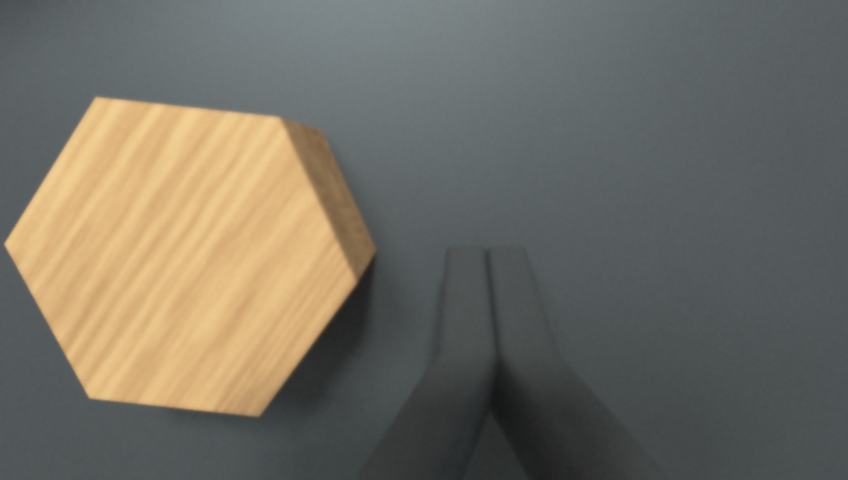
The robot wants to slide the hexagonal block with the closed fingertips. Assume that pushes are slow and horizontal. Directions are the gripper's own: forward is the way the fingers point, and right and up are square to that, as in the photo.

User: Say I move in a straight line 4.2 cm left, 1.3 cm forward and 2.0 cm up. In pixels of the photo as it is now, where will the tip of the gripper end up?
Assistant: [257, 154]

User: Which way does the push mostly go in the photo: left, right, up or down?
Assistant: left

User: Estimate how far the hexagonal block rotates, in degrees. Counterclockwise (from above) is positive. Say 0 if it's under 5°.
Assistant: 28

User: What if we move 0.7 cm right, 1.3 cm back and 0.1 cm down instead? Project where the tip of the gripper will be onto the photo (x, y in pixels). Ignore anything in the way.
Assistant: [529, 340]
